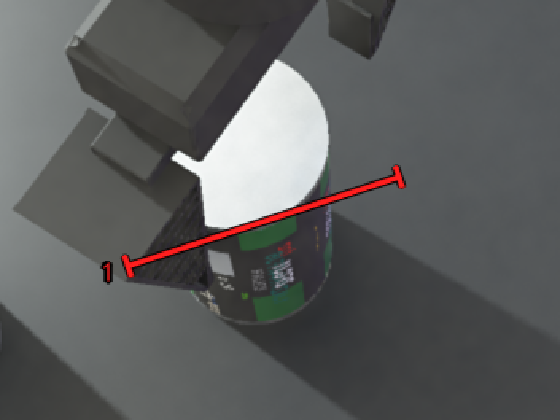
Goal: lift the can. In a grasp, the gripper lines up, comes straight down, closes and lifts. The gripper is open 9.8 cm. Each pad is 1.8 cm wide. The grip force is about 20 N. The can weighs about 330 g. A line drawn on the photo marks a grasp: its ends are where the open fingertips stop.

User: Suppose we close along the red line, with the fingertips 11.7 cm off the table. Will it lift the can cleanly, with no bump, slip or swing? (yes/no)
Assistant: no
